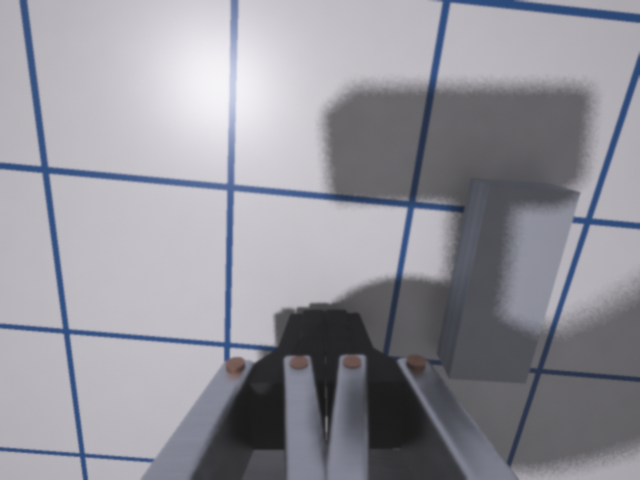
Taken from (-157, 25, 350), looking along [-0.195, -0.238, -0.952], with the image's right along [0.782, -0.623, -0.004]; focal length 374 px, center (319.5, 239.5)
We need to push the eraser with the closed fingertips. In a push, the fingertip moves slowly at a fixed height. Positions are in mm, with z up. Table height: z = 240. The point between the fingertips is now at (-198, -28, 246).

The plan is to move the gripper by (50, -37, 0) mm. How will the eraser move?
It slides, and turns counterclockwise by about 55° (seen from above).

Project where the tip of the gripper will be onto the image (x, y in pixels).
(521, 333)
